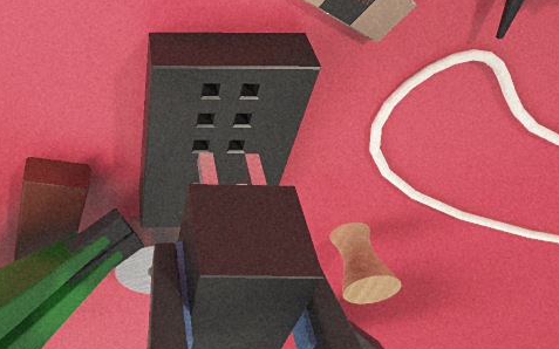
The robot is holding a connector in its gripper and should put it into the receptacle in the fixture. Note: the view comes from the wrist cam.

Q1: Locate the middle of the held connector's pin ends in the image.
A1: (219, 187)
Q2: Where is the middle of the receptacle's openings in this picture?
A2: (225, 120)
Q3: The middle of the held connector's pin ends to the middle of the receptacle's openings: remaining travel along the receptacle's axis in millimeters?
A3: 30 mm
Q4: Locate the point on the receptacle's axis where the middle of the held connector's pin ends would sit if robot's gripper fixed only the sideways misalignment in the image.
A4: (241, 191)
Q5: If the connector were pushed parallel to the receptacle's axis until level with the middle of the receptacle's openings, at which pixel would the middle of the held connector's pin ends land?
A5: (206, 116)
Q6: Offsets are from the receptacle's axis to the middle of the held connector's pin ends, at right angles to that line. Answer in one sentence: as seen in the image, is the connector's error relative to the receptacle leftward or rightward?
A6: Its error is leftward.
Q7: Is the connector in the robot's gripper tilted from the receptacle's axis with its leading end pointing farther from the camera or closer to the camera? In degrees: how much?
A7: 0.4° farther
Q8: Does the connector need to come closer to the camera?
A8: No.
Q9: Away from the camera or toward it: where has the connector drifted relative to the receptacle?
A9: Toward it
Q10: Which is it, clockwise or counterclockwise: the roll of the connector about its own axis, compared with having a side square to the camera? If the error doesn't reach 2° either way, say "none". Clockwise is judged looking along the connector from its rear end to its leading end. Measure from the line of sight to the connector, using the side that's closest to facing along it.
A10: Clockwise
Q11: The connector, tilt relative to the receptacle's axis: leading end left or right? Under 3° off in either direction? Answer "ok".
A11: ok
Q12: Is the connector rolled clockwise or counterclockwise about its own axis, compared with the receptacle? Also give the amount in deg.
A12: 1.0° clockwise
